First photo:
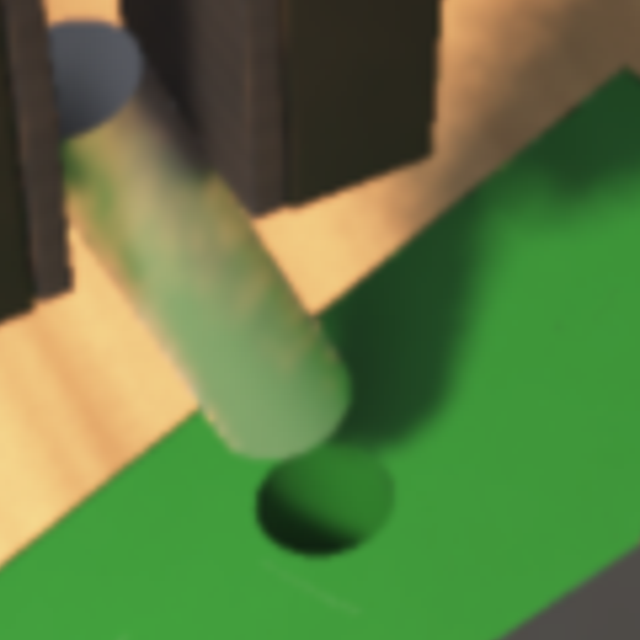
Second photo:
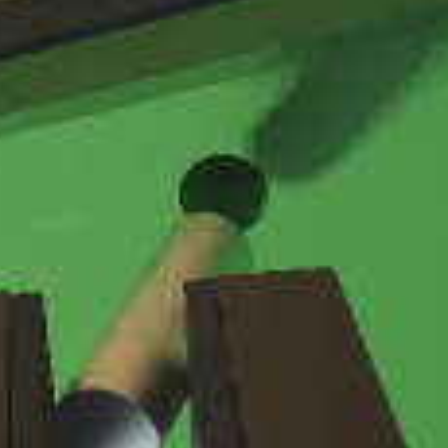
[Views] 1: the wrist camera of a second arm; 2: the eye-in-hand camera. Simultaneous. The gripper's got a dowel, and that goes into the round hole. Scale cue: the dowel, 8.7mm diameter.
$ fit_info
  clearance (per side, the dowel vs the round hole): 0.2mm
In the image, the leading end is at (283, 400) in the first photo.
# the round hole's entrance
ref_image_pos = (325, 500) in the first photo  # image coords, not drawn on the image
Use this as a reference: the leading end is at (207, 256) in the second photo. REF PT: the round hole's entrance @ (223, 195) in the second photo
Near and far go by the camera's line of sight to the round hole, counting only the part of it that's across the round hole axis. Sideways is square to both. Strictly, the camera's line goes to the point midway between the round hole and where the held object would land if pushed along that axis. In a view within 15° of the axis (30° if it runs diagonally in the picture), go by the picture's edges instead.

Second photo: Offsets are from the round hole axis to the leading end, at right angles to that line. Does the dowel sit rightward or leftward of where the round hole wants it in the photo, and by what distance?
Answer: Leftward, 1 mm
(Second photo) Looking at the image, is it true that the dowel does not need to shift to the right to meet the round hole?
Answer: No
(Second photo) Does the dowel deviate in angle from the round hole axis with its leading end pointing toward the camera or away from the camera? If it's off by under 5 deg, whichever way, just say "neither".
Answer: neither
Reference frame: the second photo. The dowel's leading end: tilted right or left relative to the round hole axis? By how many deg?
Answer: 11 deg right
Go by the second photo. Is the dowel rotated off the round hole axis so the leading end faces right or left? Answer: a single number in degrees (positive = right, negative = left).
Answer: 11
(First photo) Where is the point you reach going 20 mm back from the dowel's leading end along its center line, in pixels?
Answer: (158, 217)
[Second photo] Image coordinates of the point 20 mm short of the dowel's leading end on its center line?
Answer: (150, 355)
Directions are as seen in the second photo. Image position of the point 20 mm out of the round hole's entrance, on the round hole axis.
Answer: (212, 292)
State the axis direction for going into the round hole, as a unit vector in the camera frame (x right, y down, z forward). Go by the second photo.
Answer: [0.09, -0.57, 0.82]
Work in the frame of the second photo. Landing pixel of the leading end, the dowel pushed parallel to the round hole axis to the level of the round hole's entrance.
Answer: (214, 199)
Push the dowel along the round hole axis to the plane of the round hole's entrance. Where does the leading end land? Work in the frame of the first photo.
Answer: (316, 511)
